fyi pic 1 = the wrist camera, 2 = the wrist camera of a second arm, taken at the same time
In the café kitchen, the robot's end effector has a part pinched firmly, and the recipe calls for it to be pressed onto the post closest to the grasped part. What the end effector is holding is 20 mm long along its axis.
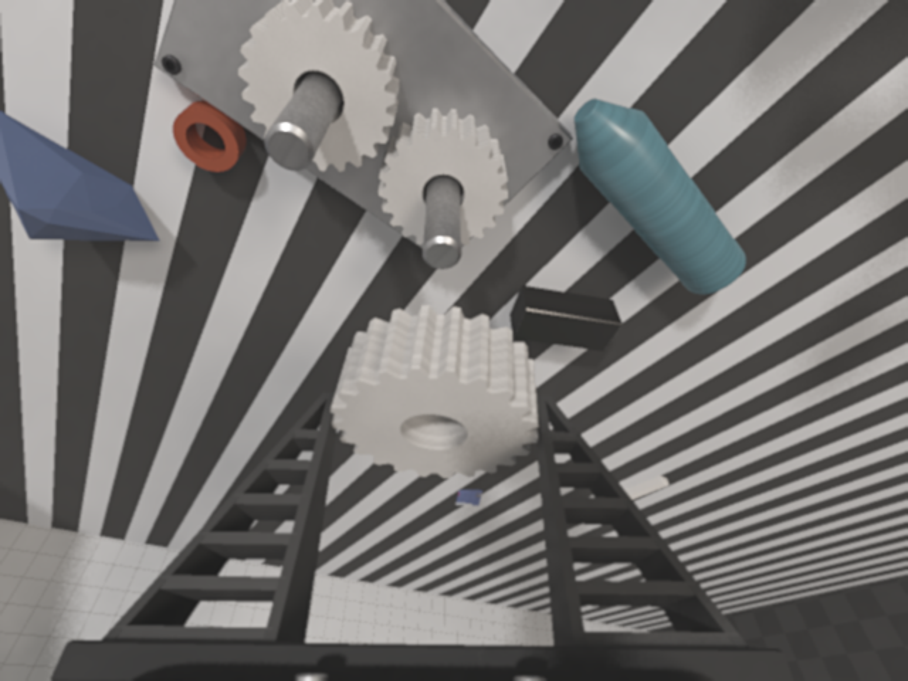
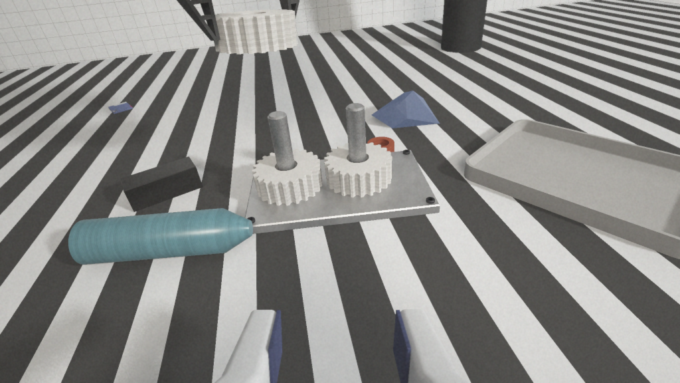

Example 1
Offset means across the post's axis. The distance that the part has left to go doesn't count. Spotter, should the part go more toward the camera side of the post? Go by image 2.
Yes

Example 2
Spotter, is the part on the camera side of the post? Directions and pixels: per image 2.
No

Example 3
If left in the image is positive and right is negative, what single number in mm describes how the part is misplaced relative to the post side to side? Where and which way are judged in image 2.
+4.5 mm

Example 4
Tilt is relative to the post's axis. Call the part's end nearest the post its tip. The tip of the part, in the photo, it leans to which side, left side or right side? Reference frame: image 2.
left

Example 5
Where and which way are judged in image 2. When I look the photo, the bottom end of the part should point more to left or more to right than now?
right

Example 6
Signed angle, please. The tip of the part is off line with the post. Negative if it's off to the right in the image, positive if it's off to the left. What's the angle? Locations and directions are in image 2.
3°

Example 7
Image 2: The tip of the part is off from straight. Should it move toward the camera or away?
away

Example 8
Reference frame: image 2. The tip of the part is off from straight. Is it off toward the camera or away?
toward

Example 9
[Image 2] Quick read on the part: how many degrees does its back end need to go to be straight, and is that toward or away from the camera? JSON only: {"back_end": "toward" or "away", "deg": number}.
{"back_end": "toward", "deg": 4}
